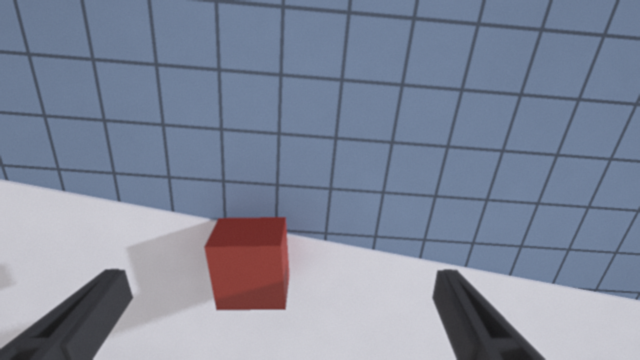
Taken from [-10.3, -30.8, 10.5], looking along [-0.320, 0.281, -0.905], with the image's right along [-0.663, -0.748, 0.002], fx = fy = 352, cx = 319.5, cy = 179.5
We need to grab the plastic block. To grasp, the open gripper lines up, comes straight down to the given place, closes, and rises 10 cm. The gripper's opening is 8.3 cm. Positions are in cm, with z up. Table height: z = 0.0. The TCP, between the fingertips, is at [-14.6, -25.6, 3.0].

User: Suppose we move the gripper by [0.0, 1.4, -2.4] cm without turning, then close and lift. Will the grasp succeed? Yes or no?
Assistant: Yes

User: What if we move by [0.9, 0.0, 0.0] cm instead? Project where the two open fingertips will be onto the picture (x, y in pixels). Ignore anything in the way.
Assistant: [102, 264] and [415, 264]

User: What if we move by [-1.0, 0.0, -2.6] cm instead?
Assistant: [190, 247] and [427, 248]
